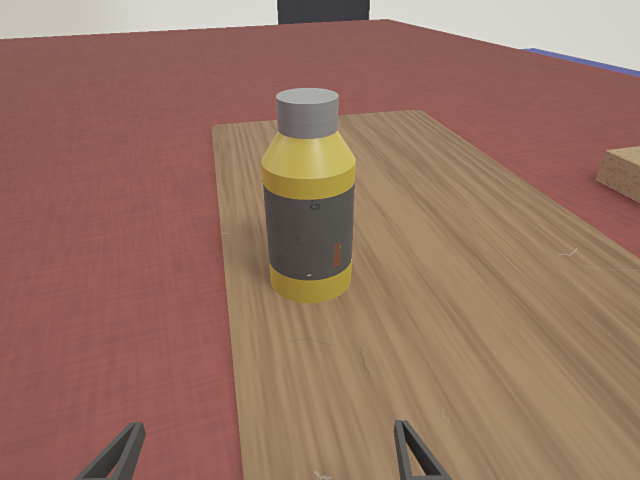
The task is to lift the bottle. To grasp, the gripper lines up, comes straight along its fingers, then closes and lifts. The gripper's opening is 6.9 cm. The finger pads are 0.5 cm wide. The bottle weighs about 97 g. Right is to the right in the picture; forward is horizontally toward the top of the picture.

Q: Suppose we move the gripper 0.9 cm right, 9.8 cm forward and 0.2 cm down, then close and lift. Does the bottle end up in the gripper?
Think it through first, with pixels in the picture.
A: Open fingertips: [234, 242] and [383, 241]
Their height above the table: 4.2 cm
Way in: clear.
Between the pads: nothing. They close 0.6 cm short of it.
Answer: No
